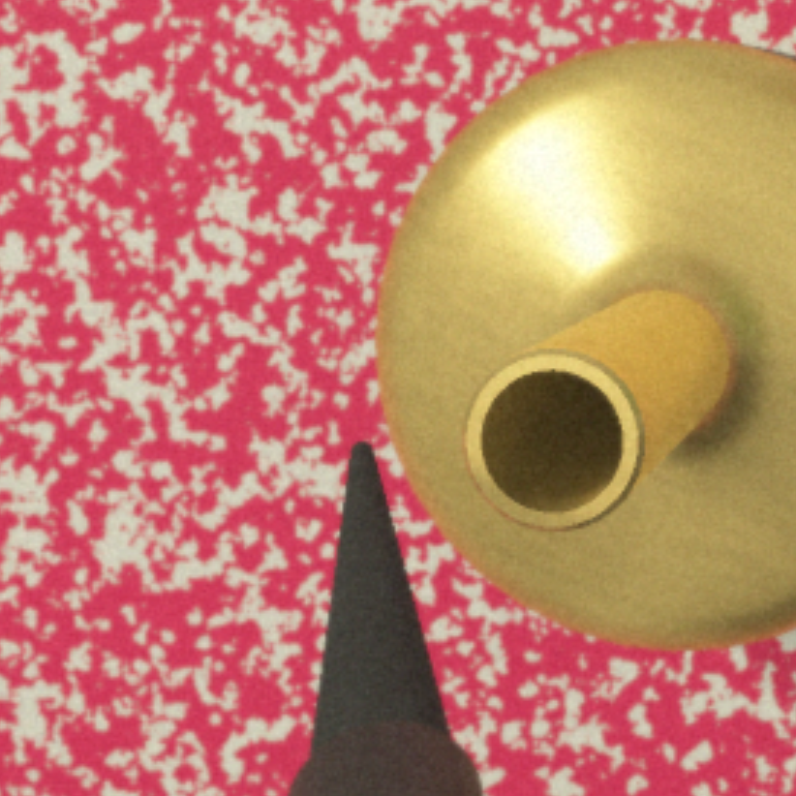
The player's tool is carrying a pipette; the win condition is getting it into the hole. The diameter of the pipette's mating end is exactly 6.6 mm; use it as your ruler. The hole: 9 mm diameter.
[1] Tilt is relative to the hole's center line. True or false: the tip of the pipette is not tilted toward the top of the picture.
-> False
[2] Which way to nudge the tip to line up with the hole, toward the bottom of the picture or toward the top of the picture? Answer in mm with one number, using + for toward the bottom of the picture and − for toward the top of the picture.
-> 0
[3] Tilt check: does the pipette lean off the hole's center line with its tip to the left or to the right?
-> left
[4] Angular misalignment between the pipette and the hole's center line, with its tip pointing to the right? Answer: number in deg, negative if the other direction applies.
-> -17.8
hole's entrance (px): (552, 441)
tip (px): (361, 451)
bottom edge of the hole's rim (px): (552, 512)
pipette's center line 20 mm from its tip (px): (371, 596)
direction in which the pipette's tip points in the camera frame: [-0.26, -0.25, 0.93]
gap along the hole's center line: 7 mm
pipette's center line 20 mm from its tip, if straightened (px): (241, 516)
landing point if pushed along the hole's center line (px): (396, 432)
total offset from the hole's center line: 10 mm
